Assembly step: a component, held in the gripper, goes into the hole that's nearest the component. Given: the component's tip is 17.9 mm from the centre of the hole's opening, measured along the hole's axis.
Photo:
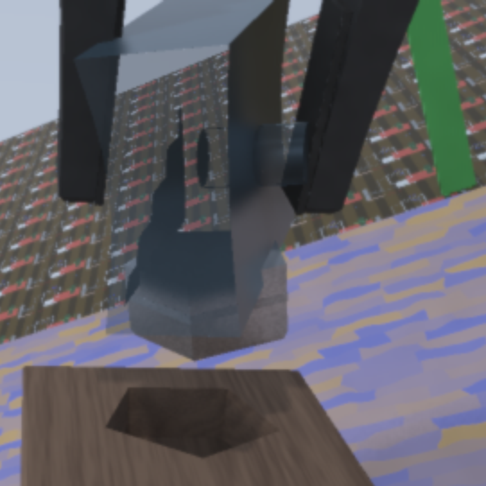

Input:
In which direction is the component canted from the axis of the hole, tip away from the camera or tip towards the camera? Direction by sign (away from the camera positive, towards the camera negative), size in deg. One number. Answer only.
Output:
6

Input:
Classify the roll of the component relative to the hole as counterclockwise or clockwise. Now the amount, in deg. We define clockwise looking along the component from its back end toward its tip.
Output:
clockwise, 22 degrees

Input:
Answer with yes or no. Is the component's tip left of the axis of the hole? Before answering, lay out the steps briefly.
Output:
Tip at [212, 326], hole at [188, 416]
Gap along the axis ≈ 17.9 mm
Pushed straight in, it lands at [203, 409]
Its miss has a component of 13.8 px right
Scale that way ≈ 5.04 px/mm
Offset = 13.8 / 5.04 = 2.7 mm
Final answer: no

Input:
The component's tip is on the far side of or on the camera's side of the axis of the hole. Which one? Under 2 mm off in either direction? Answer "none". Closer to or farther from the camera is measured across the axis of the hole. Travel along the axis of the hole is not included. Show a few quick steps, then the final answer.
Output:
Tip at [212, 326], hole at [188, 416]
Gap along the axis ≈ 17.9 mm
Pushed straight in, it lands at [203, 409]
Its miss has a component of 8.5 px away from the camera
Scale that way ≈ 2.04 px/mm
Offset = 8.5 / 2.04 = 4.2 mm
Final answer: far side

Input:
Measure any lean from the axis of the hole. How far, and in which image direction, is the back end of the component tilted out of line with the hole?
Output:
9° to the left

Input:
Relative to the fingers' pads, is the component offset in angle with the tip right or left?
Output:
right
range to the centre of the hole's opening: 19.9 cm
